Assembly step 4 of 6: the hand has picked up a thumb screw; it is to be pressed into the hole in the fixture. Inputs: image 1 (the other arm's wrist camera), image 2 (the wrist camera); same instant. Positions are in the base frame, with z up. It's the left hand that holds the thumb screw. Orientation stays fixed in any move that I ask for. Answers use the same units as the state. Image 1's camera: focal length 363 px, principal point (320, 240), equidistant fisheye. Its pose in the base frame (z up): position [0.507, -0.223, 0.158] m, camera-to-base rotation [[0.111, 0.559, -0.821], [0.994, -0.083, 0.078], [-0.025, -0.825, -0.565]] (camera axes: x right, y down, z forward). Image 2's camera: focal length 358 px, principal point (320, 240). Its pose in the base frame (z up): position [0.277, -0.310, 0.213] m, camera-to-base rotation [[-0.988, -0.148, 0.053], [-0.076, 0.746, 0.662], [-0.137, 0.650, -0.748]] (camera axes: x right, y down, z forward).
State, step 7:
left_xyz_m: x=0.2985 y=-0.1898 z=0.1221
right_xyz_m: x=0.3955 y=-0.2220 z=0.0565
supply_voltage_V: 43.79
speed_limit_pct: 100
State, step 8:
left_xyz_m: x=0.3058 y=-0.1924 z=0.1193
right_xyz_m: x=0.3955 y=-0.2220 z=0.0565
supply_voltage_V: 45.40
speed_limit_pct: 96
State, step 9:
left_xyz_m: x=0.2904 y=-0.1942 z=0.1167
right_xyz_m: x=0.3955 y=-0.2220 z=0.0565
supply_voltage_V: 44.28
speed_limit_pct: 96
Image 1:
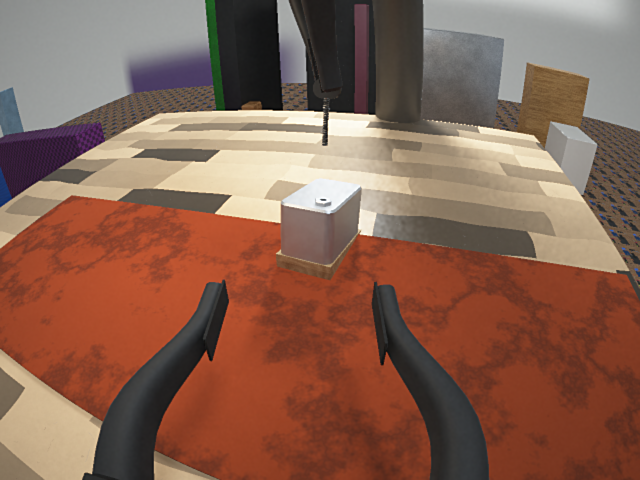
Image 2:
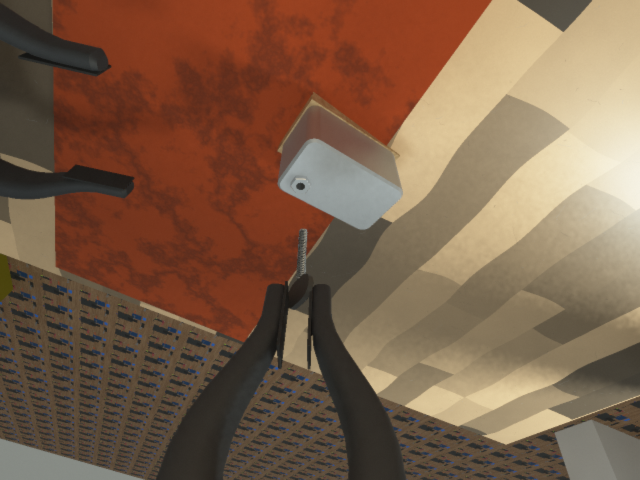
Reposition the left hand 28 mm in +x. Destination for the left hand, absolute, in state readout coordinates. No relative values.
x=0.3184 y=-0.1942 z=0.1167
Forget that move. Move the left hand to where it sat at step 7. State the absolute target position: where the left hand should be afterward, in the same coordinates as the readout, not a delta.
x=0.2985 y=-0.1898 z=0.1221
